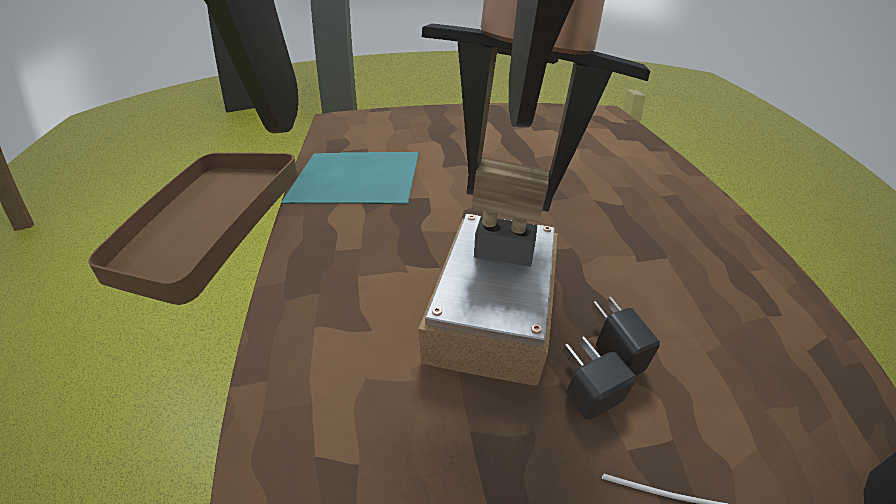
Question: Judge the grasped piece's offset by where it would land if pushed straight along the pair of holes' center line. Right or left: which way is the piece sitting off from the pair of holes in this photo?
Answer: left
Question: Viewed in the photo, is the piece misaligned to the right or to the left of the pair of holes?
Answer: Left
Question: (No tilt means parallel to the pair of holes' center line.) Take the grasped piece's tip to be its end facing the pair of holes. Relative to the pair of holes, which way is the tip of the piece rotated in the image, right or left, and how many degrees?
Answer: Left, 4 degrees
